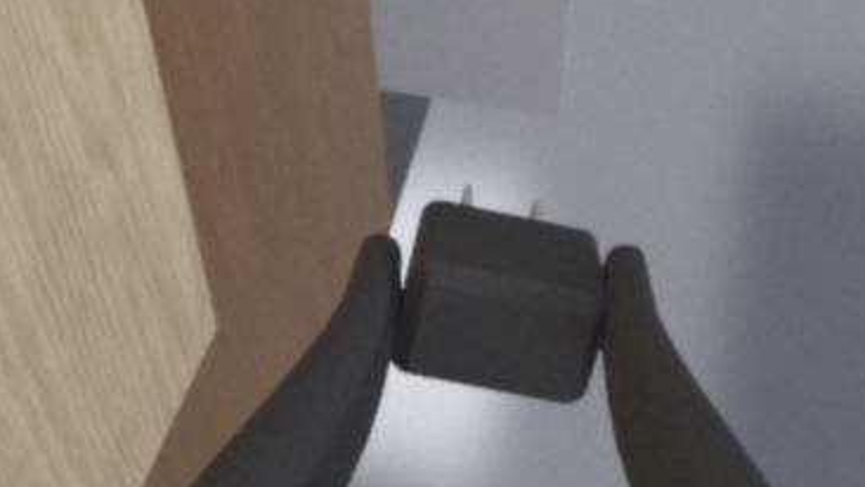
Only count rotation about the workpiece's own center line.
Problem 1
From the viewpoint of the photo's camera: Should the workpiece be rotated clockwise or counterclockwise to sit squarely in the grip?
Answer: Counterclockwise
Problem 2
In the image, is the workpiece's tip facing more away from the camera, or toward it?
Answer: Away
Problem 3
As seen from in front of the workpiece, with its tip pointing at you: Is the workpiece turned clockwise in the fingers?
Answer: No
